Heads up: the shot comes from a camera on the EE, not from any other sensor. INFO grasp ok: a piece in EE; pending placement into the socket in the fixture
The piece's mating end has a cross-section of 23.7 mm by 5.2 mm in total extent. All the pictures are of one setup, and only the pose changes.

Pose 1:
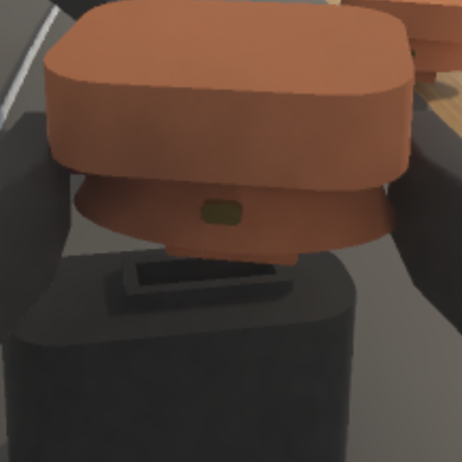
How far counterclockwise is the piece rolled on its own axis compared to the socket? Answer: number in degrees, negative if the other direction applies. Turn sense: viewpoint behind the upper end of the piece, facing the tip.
-19
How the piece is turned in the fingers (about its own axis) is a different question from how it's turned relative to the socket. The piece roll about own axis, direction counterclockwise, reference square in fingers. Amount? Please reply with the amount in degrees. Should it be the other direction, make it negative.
-8
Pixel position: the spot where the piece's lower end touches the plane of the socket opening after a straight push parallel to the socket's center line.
(231, 294)

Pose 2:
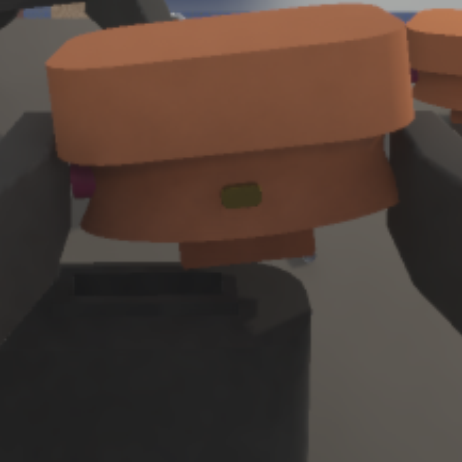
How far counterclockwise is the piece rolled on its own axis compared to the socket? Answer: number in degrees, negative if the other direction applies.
-1
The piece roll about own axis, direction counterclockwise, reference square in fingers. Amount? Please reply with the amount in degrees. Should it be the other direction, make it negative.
0
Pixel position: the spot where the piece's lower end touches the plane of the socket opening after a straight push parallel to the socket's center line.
(248, 272)

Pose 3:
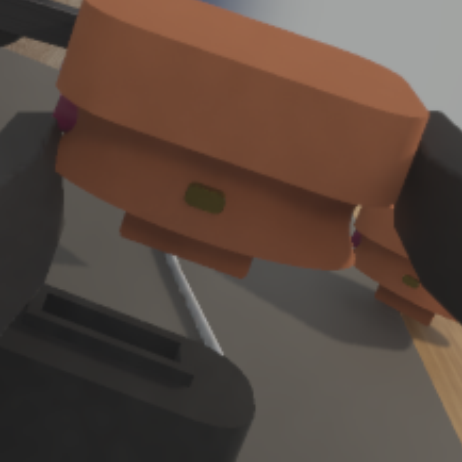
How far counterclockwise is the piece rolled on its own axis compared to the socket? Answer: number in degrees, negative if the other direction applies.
-4
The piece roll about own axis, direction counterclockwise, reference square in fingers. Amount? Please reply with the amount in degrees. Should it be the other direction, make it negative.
-4
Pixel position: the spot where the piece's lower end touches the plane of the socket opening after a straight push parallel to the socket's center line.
(146, 340)

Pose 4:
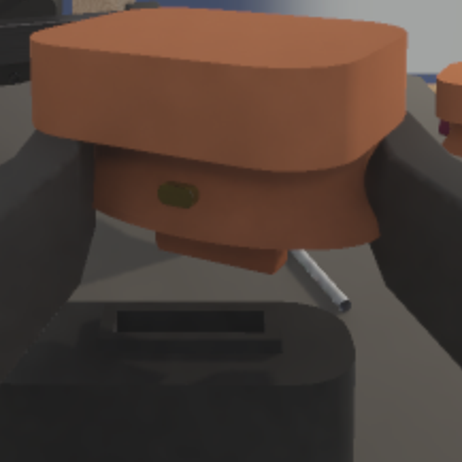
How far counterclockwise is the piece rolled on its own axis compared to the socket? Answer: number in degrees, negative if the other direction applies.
-28
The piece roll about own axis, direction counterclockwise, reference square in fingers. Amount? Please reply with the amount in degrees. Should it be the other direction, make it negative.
-28
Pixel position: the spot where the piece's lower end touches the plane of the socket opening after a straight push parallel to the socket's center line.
(220, 309)

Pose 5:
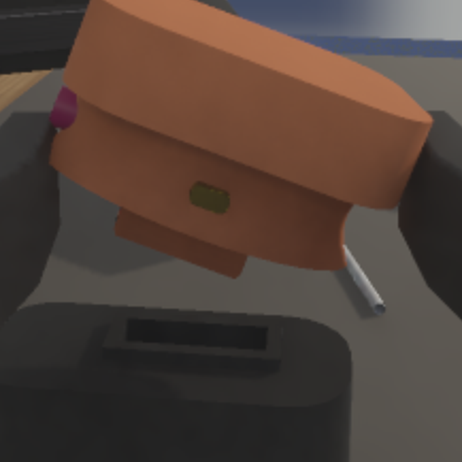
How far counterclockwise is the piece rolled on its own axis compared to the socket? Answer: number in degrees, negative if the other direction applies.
6
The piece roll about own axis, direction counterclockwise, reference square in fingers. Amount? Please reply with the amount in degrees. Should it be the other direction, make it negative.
1
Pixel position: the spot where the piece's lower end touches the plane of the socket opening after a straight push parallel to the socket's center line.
(175, 333)

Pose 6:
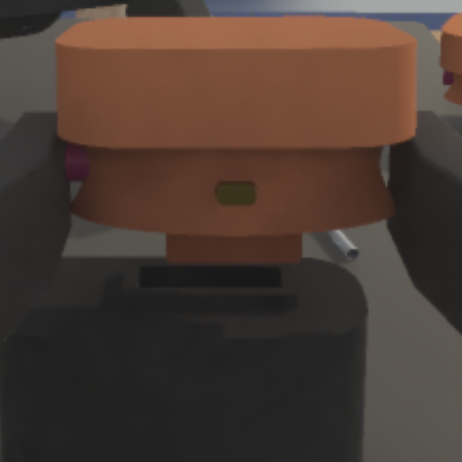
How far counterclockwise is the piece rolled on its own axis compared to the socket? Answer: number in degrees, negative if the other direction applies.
0
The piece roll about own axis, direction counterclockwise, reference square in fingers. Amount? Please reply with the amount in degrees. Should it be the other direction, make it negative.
0
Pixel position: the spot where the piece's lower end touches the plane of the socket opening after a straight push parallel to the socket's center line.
(233, 289)

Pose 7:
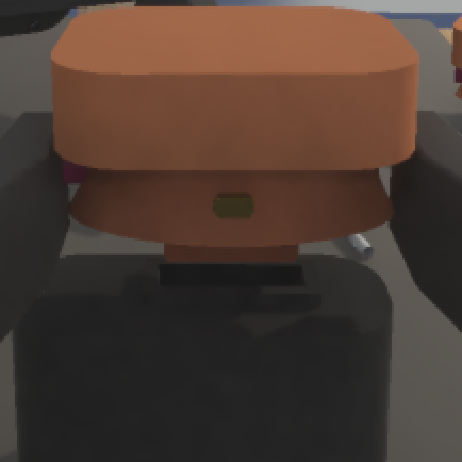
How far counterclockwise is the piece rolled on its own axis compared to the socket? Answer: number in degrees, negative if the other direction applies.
0
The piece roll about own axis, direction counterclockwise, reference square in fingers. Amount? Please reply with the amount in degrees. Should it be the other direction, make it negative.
0
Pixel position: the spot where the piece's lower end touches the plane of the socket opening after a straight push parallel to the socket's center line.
(230, 274)

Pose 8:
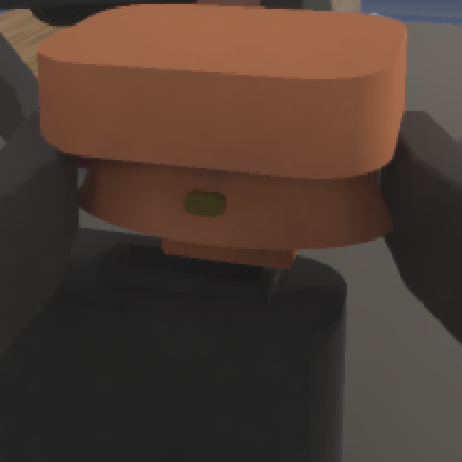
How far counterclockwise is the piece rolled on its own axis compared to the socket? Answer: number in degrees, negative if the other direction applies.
-1
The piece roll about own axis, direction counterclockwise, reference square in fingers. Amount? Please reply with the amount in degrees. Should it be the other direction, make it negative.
-16
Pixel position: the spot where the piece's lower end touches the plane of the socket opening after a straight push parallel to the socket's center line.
(229, 266)
